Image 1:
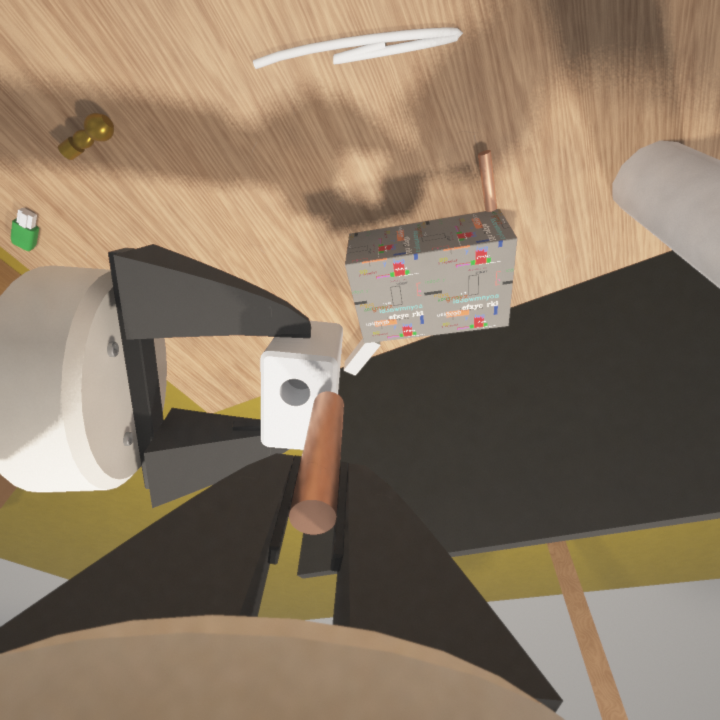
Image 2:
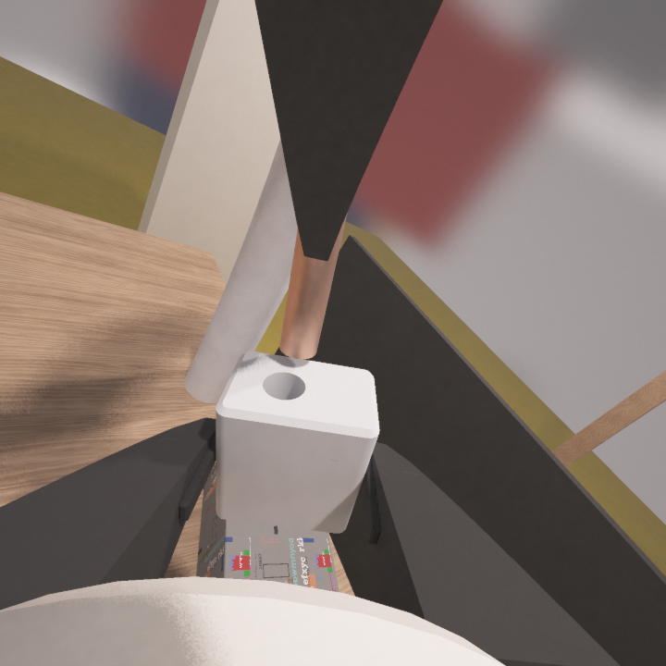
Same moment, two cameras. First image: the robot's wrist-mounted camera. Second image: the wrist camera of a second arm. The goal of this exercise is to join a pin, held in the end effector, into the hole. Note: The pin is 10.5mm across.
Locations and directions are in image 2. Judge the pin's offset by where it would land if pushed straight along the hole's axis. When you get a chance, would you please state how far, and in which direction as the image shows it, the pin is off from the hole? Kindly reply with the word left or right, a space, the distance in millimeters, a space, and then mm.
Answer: right 2 mm
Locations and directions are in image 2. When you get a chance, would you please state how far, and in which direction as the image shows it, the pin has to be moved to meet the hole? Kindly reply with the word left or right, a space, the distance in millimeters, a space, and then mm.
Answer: left 2 mm
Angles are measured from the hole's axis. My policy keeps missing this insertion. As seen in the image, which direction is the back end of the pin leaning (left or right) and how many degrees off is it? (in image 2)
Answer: Right, 2 degrees
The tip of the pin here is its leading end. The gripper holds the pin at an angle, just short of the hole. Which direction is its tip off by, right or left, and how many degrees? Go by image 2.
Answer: Left, 2 degrees
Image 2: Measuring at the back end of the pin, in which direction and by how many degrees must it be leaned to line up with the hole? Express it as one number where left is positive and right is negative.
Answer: +2°
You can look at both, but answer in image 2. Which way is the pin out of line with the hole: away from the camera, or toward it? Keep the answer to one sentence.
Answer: It is out of line away from the camera.
